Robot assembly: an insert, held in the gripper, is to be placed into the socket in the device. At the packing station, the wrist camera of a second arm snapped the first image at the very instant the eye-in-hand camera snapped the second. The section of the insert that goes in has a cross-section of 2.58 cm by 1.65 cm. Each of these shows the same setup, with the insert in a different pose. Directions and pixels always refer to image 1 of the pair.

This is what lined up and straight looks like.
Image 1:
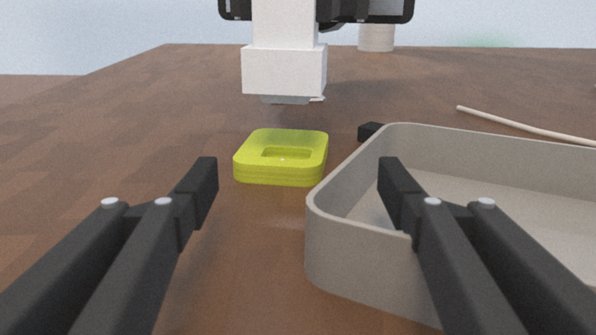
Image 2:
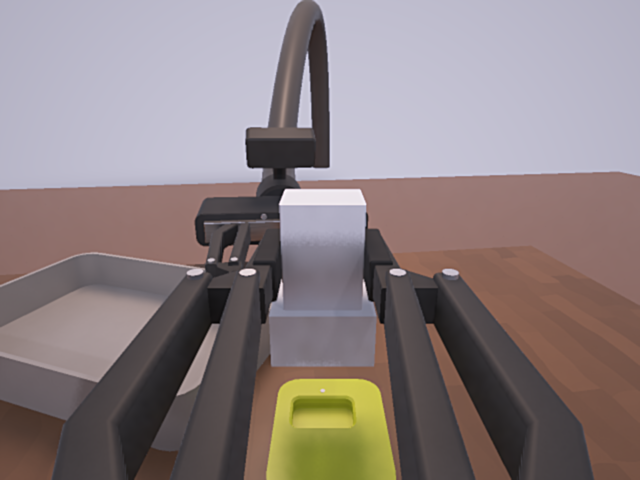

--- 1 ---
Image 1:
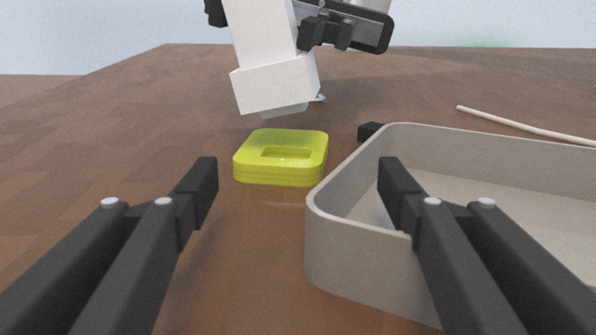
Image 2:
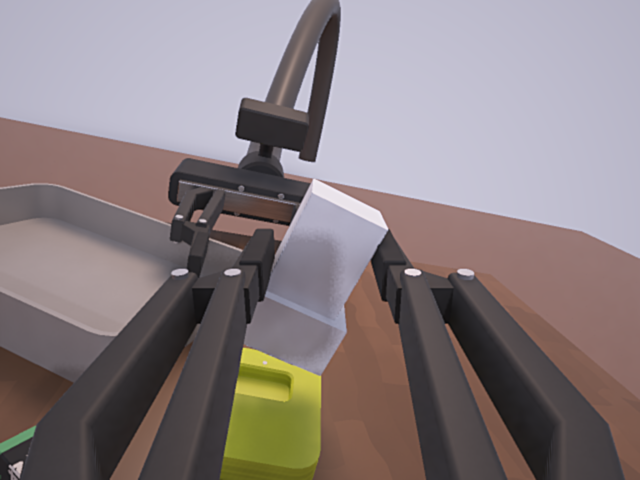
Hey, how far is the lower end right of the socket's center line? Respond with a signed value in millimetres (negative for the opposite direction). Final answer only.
-1

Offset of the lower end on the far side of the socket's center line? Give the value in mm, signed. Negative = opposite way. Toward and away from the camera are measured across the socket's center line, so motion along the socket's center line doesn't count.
4

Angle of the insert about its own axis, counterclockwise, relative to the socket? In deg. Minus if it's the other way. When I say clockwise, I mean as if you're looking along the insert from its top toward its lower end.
0

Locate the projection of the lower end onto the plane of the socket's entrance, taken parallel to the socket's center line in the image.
x=285, y=149

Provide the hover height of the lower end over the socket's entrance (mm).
22 mm

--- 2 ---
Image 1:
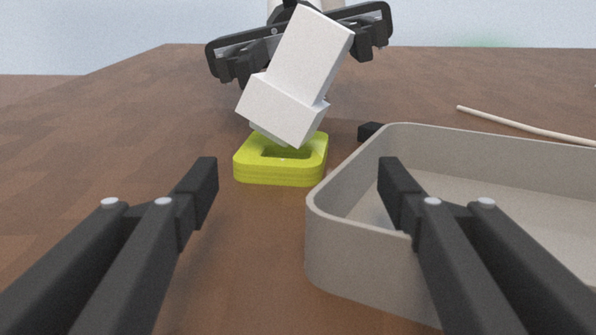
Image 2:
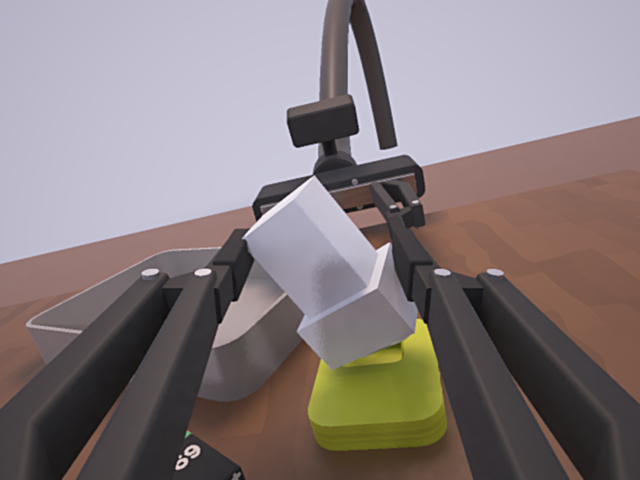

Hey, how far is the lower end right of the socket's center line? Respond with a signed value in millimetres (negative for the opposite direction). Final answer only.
-9

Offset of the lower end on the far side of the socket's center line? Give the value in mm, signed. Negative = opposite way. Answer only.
6

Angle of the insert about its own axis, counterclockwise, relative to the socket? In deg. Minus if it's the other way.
-9

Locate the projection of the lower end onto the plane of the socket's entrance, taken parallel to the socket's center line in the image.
x=271, y=148

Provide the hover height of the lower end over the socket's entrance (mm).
9 mm
